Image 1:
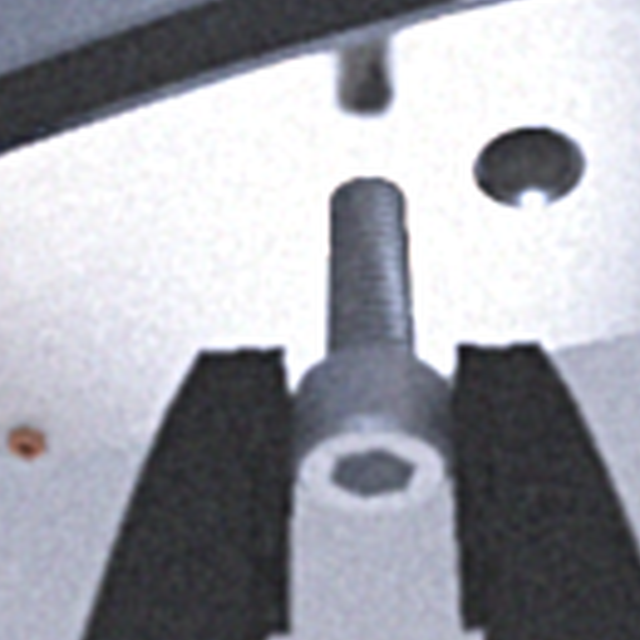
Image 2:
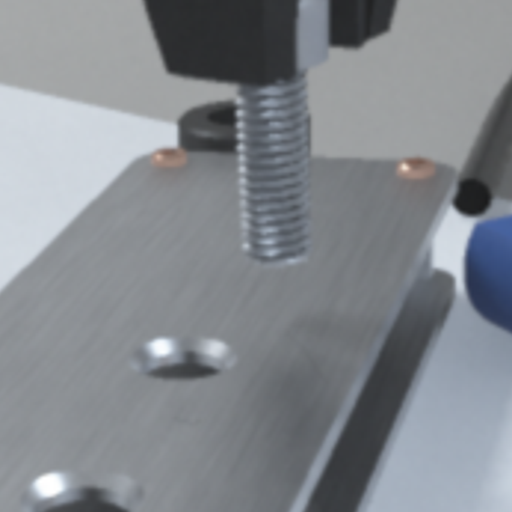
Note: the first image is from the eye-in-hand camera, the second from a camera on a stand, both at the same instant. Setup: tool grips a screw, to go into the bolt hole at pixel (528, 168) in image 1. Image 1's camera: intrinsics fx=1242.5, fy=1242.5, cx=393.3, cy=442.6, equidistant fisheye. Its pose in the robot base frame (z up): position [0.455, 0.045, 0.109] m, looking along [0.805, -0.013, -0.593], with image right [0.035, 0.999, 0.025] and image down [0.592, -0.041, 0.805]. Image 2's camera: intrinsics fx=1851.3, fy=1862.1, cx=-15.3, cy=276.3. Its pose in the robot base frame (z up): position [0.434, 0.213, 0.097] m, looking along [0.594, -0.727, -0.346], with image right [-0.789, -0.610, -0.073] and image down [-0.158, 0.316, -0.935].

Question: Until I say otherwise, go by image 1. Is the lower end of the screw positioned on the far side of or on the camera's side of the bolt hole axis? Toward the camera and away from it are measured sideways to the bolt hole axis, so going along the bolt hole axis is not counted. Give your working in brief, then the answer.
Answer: Image 1: tip at (367, 201), bolt hole at (528, 168)
Image 2: tip at (277, 255), bolt hole at (182, 358)
Let g be the gap along the axis, d the offset away from image 1's camera, and s the offset to the right in image 1
s ≈ -15.2 mm
In image 1 it looks 0.7 mm out along the axis: 0.66 g + 0.74 d + 0.07 s = 0.7
In image 2 it looks 11.0 mm across the axis (right is positive): -0.87 d - 0.49 s = 11.0
Solving: g = 7.3 mm, d = -4.1 mm
Answer: Camera's side
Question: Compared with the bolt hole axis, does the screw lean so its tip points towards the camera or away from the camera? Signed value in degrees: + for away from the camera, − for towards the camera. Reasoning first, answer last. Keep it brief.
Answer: If it were straight, the screw would be seen about 42° from end-on
It's seen about 43° from end-on
Its rear end leans 43 - 42 = 1° away from the camera, so its tip points towards the camera
Answer: -1
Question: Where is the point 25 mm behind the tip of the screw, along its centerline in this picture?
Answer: (371, 423)
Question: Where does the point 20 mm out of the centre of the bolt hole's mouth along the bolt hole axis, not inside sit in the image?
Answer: (551, 321)
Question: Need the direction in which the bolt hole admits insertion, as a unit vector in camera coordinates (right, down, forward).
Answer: [-0.03, -0.81, 0.59]
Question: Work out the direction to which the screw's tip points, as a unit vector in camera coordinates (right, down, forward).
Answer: [-0.02, -0.81, 0.58]
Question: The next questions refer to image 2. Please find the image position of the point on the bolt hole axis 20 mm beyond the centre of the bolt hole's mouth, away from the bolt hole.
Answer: (175, 181)
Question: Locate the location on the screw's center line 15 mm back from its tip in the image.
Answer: (272, 125)
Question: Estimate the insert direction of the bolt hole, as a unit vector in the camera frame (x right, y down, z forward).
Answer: [0.07, 0.94, 0.35]
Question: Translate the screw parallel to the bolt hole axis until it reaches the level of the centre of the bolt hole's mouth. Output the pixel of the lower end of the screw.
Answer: (278, 315)
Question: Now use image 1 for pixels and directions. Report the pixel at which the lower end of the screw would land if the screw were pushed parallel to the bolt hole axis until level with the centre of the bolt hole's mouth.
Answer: (367, 149)
